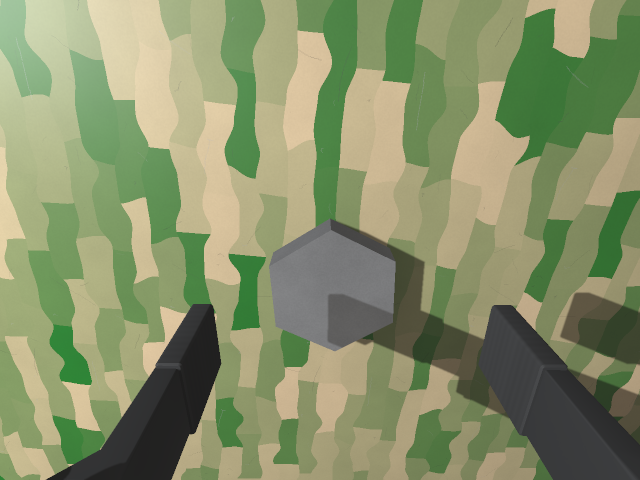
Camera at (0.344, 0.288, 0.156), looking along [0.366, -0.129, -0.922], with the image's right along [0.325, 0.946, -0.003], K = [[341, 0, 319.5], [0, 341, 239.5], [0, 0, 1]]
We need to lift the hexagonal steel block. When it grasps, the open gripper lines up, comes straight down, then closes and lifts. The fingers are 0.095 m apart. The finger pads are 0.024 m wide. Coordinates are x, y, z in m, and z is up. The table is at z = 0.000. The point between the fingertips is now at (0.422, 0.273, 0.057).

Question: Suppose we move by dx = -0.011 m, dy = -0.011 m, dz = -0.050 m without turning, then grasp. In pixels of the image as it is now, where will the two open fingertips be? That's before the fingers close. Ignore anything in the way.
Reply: (216, 257) and (412, 258)

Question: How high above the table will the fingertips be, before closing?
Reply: 0.007 m

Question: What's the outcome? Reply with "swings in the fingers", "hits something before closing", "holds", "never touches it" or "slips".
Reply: holds
